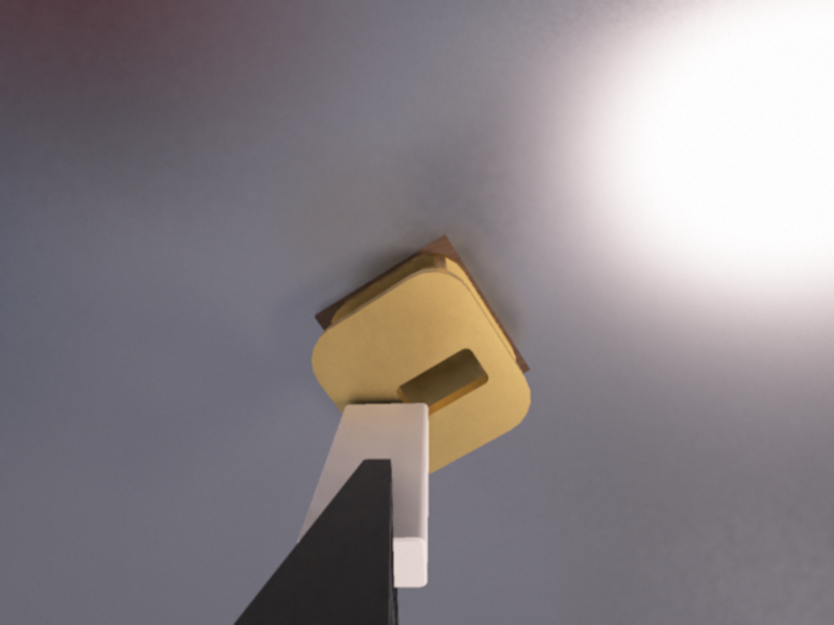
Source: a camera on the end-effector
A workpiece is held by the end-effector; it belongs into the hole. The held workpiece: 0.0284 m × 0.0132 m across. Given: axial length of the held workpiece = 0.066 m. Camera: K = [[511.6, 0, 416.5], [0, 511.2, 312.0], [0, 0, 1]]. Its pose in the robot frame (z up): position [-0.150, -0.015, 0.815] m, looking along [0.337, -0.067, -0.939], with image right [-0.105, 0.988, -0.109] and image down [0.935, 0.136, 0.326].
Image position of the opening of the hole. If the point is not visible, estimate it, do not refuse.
(442, 384)
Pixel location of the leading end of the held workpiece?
(387, 420)
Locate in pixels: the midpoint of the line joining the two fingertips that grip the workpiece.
(380, 502)
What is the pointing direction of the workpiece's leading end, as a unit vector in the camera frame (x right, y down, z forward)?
[0.03, -0.28, 0.96]
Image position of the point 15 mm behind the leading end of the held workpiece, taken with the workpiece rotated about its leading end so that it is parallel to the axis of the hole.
(383, 443)
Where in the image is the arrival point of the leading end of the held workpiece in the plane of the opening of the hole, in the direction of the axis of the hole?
(387, 416)
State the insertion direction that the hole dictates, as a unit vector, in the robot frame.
[0.06, -0.07, -1.00]
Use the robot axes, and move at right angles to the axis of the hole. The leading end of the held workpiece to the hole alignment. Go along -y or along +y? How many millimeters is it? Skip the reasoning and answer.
17 mm +y
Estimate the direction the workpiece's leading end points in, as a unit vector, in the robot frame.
[0.06, -0.07, -1.00]
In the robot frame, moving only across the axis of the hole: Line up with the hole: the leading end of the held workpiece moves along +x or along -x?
-x
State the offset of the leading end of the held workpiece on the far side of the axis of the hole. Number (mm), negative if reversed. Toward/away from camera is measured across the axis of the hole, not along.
13
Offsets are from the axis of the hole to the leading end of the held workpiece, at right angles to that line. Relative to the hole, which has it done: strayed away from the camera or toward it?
away
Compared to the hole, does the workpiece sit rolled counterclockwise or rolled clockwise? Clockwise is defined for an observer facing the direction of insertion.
clockwise
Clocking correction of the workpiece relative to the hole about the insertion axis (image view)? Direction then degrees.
CCW 31 deg
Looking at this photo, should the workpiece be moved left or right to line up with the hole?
It should be moved right.
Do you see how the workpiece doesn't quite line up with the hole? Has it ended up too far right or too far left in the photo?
It's ended up too far left.
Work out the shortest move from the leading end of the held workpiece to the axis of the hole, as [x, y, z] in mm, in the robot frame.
[-14.1, 17.4, -2.2]
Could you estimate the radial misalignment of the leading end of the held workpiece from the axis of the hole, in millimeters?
22
